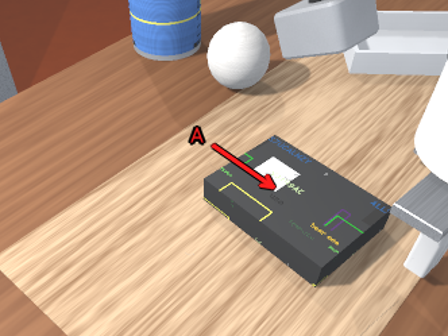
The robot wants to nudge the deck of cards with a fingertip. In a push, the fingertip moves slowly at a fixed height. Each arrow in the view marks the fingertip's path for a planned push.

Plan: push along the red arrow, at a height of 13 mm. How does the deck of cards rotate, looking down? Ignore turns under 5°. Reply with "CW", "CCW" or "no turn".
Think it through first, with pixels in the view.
The push goes from [213, 145] to [273, 187].
In the view, it goes mostly right.
The center of mass is at [293, 203].
The push's line passes through the center of mass.
Pushing right, through the center of mass, slides it with almost no turn.
Answer: no turn
